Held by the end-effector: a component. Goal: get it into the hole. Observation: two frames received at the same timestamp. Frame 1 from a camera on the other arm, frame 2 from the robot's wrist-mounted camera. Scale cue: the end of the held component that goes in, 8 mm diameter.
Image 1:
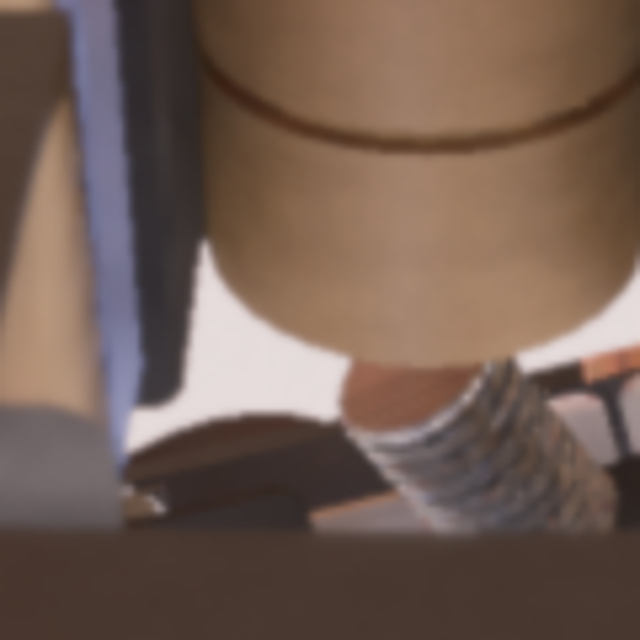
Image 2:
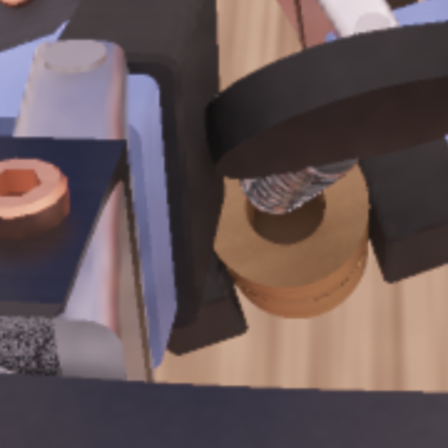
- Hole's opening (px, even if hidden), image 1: (426, 229)
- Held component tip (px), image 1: (410, 367)
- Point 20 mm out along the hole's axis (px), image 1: (426, 573)
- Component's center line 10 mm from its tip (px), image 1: (518, 502)
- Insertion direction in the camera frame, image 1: [0.00, -0.86, -0.50]
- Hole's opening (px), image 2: (285, 205)
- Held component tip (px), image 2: (270, 179)
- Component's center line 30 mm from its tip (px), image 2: (420, 72)
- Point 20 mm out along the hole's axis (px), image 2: (271, 153)
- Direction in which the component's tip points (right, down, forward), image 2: [-0.51, 0.34, 0.79]
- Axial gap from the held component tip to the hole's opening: 6.2 mm
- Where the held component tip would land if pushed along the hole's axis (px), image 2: (275, 194)
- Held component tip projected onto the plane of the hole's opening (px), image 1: (410, 251)

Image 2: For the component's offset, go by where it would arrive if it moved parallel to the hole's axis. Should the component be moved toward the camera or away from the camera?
toward the camera

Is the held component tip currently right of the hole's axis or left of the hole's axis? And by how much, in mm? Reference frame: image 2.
Left, 0.8 mm

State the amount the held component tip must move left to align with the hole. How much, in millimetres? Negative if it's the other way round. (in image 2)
-0.8

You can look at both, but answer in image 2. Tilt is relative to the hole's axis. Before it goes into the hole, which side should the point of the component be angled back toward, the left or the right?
It should be angled back toward the right.

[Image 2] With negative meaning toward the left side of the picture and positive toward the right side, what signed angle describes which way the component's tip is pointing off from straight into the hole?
-29.5°

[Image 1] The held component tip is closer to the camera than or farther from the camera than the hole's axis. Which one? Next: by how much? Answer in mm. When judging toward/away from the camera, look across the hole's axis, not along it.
Closer, 1.5 mm

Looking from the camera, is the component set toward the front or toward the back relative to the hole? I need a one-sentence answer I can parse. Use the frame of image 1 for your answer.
It is set toward the front.
